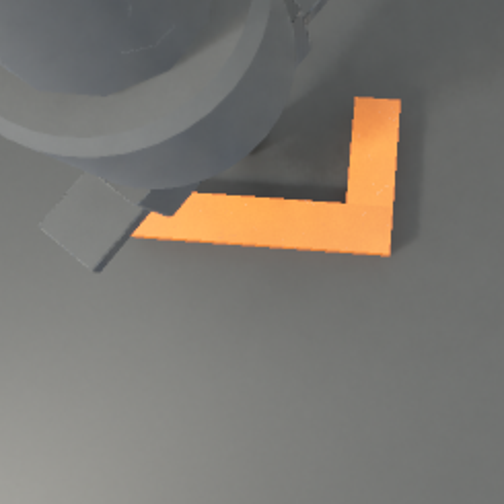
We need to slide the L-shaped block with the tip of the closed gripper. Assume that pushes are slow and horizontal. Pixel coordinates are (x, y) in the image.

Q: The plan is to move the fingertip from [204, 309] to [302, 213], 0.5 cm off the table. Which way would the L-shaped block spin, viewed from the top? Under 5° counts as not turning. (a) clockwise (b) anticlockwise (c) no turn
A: c
